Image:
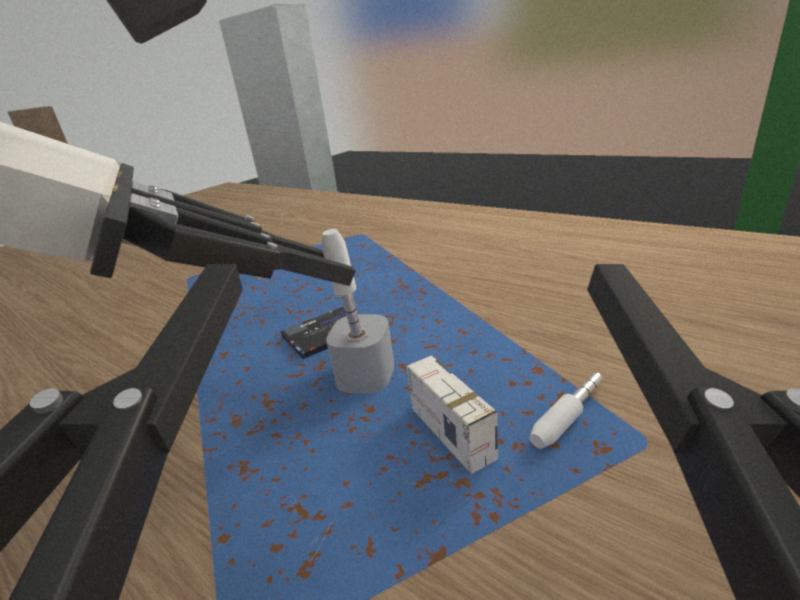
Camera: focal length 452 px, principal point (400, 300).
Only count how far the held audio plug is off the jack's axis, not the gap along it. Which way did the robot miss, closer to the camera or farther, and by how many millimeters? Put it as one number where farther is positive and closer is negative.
-4.6 mm
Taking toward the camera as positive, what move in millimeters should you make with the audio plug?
-4.6 mm
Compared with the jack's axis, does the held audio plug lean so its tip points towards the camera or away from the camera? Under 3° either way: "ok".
ok
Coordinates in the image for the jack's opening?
(356, 333)
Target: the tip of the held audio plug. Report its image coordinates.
(357, 333)
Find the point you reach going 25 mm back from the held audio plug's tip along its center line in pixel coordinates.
(347, 297)
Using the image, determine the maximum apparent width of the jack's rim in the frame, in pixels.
11
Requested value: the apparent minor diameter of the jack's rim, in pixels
6
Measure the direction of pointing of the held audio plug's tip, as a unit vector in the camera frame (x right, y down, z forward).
[0.17, 0.85, 0.49]
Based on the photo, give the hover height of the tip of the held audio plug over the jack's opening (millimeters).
2.7
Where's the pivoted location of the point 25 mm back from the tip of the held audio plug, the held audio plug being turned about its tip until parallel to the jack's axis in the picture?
(350, 296)
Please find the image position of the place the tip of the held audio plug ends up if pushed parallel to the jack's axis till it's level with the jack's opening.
(357, 337)
